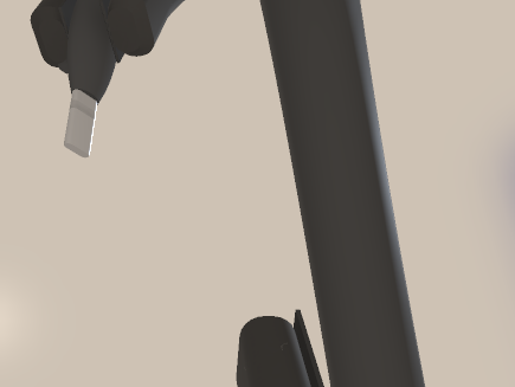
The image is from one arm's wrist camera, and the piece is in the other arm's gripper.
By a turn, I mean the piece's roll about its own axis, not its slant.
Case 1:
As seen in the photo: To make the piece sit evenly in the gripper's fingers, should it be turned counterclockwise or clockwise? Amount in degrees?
clockwise, 26 degrees
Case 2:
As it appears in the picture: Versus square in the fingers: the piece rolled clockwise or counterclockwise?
counterclockwise
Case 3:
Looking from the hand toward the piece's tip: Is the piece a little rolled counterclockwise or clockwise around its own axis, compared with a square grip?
clockwise
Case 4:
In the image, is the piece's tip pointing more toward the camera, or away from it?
toward
